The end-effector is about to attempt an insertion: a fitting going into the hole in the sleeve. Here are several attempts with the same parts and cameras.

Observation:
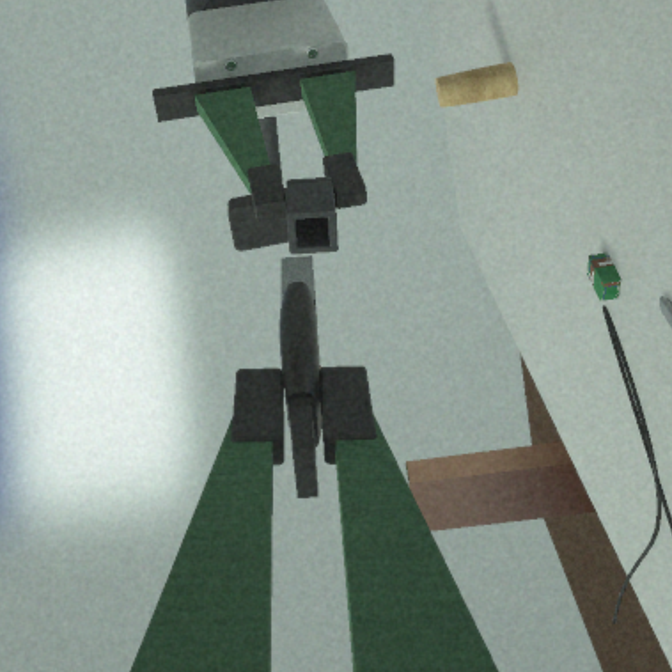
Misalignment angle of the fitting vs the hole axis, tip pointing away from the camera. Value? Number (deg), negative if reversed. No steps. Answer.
0
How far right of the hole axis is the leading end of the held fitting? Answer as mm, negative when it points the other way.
-5.1
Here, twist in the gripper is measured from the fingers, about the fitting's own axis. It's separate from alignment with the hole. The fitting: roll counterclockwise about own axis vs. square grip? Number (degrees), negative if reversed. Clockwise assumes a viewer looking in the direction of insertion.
3
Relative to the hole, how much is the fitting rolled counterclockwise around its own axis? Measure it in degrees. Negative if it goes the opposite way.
1
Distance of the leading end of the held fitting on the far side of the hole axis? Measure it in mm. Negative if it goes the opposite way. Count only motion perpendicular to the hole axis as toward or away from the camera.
0.2
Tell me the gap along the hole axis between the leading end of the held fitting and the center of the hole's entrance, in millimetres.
19.2 mm

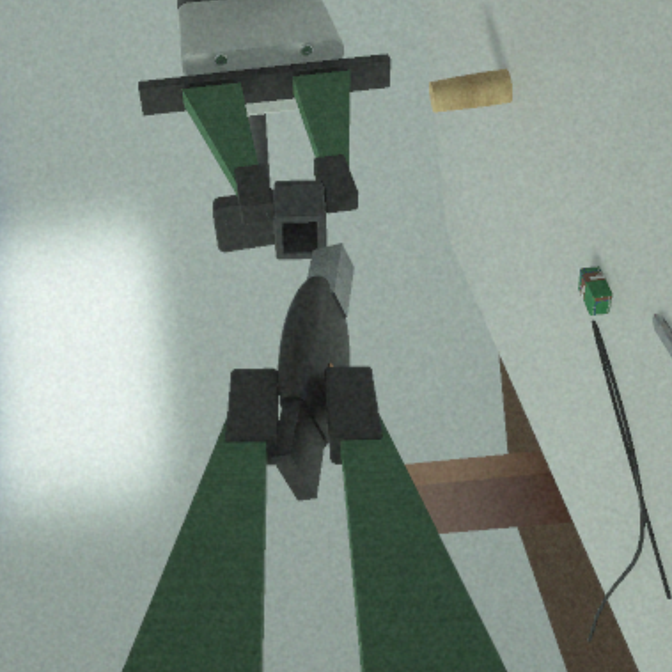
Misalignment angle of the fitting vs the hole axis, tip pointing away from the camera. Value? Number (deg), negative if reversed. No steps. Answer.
-4
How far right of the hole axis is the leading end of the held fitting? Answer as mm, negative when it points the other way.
9.1
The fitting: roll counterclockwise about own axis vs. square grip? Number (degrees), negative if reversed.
22
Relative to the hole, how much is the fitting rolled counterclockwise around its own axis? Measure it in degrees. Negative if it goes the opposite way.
22
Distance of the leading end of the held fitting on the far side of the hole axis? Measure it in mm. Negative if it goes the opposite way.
1.8
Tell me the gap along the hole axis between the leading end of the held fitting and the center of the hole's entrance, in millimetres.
9.1 mm
